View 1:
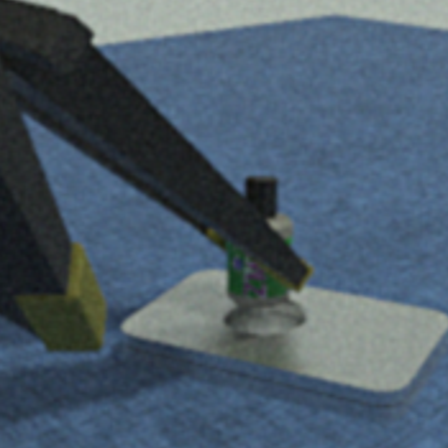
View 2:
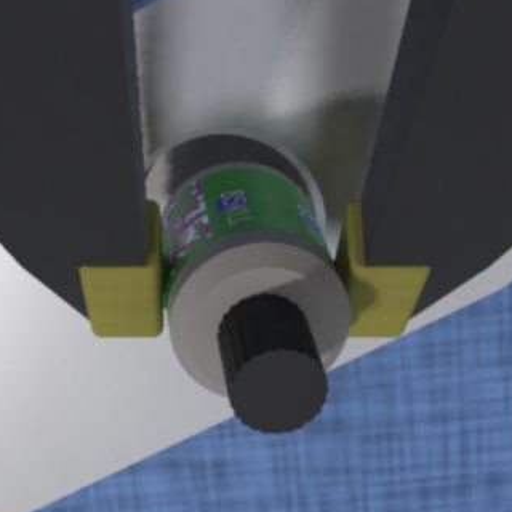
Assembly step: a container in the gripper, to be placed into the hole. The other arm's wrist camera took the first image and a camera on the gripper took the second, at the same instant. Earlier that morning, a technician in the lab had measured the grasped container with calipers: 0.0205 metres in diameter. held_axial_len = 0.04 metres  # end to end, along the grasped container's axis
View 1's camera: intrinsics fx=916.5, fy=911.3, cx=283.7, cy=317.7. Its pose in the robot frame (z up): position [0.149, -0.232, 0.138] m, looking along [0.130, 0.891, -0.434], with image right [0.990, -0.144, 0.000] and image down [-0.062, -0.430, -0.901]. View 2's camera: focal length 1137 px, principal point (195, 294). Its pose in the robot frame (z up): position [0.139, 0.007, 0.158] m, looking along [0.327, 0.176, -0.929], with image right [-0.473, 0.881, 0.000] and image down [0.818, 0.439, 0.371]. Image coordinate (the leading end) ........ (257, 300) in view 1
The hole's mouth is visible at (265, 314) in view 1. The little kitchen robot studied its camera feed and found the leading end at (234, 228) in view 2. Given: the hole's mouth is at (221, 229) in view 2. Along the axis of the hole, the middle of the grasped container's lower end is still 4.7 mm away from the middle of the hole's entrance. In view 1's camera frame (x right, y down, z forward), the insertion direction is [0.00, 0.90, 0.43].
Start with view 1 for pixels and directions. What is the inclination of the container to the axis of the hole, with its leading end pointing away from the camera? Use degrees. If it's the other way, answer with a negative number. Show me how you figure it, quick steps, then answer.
If it were straight, the container would be seen about 65° from end-on
It's seen about 73° from end-on
Its back end leans 73 - 65 = 8° further from the camera, so its leading end points nearer to the camera
Answer: -8
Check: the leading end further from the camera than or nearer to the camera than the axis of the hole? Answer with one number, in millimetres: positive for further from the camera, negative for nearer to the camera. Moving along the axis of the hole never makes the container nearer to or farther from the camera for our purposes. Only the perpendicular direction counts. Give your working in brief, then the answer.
View 1: leading end at (257, 300), hole at (265, 314)
View 2: leading end at (234, 228), hole at (221, 229)
Let g be the gap along the axis, d the offset away from view 1's camera, and s the offset to the right in view 1
s ≈ -2.2 mm
In view 1 it looks 4.4 mm out along the axis: 0.9 g + 0.43 d = 4.4
In view 2 it looks 1.7 mm across the axis (right is positive): 0.77 d - 0.63 s = 1.7
Solving: g = 4.7 mm, d = 0.4 mm
Answer: +0.4
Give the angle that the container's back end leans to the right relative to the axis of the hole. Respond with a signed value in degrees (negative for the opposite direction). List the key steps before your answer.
Leading end at (257, 300)
30 mm back along its center line: (260, 209)
If it were straight, that would be at (256, 212)
The difference has a component of 4.1 px to the right
At about 3.24 px/mm, that's 4.1 / 3.24 = 1.3 mm
Its back end leans asin(1.3 / 30) = 2° that way, so its leading end points to the left
Answer: +2
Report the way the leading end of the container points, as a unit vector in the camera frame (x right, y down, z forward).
[-0.04, 0.95, 0.31]
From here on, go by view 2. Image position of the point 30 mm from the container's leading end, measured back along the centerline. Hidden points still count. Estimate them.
(265, 343)
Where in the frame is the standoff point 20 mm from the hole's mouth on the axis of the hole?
(225, 281)
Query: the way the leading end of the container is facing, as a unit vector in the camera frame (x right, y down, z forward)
[-0.08, -0.47, 0.88]
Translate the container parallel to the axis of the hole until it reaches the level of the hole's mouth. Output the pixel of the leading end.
(233, 217)
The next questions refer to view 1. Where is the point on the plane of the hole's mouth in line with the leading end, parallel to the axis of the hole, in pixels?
(258, 314)
